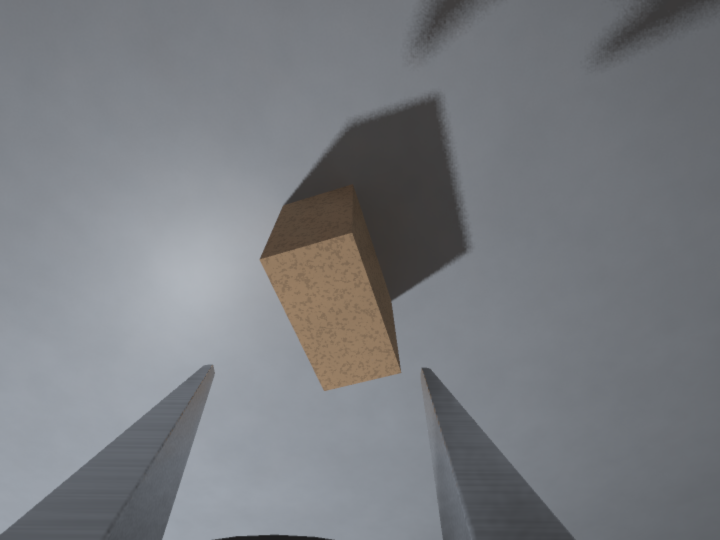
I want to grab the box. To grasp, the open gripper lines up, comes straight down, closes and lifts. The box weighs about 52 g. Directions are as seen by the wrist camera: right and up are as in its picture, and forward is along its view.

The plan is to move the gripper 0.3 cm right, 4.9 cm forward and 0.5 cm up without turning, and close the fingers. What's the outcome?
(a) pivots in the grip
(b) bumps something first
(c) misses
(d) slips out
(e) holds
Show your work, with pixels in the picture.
Open fingertips: (261, 329) and (411, 332)
Their height above the table: 7.2 cm
Way in: clear.
Between the pads: nothing. They close 0.8 cm short of it.
Answer: c

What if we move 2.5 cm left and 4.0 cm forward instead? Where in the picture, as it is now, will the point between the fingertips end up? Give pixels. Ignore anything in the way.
(267, 347)

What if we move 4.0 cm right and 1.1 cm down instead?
(443, 405)

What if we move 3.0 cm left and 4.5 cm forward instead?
(259, 344)

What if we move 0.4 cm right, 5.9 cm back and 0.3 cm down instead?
(307, 471)

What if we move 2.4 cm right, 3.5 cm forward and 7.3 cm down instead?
(384, 529)

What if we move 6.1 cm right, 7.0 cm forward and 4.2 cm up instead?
(456, 249)
